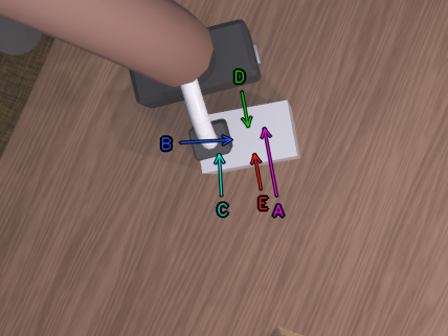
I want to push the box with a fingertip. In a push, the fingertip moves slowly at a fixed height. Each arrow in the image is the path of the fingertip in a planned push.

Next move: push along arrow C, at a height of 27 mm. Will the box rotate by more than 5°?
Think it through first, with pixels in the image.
The push goes from [221, 195] to [219, 154].
In the image, it goes mostly up.
The center of mass is at [249, 138].
The push's line passes left of the center of mass.
Pushing up, left of the center of mass, turns it clockwise.
Answer: Yes.
